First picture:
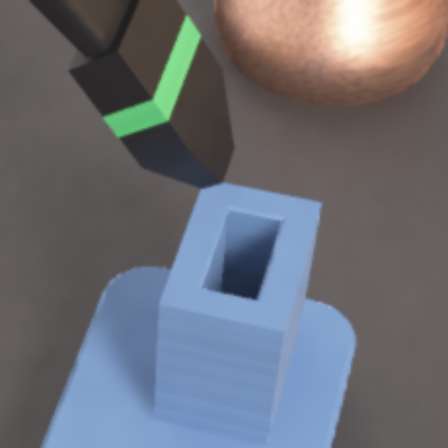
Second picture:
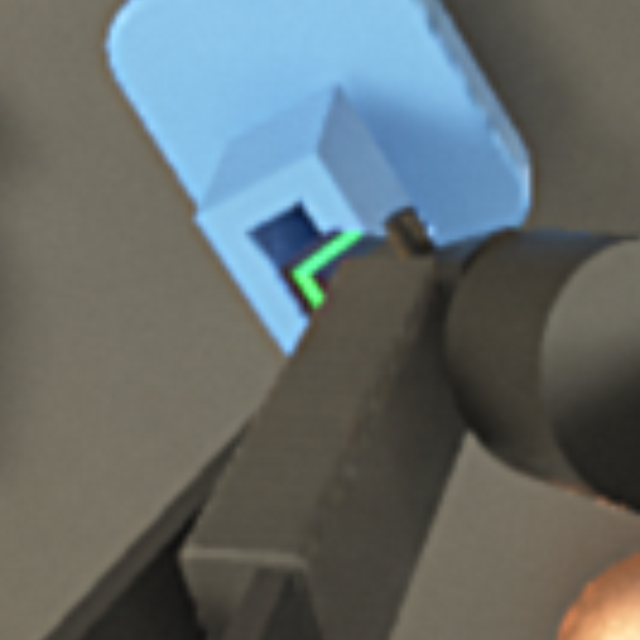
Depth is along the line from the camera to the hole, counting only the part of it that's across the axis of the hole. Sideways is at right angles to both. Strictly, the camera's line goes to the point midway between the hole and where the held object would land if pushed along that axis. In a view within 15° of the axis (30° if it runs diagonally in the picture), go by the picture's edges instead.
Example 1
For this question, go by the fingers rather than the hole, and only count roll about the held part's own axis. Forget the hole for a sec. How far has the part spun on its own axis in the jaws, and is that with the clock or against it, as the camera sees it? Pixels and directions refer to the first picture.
32 degrees against the clock
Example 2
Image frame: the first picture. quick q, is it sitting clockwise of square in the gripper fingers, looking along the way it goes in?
no
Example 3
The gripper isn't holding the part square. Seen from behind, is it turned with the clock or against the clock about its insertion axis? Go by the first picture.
It's turned against the clock.
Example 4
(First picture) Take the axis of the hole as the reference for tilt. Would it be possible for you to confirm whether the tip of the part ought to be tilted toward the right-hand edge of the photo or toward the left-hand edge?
It ought to be tilted toward the left-hand edge.
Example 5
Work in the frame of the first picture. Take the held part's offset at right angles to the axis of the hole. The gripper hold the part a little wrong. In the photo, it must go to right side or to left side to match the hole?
Right side
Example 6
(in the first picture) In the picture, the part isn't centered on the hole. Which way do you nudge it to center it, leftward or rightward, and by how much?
Rightward, 4.3 mm
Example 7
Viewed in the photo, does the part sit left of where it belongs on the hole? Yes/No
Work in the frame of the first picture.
Yes
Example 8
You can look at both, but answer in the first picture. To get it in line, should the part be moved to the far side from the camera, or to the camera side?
To the far side from the camera, 1.8 mm.
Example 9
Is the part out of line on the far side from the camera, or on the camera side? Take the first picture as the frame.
On the camera side, 1.8 mm.
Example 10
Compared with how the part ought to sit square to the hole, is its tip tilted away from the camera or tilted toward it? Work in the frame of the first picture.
Toward it
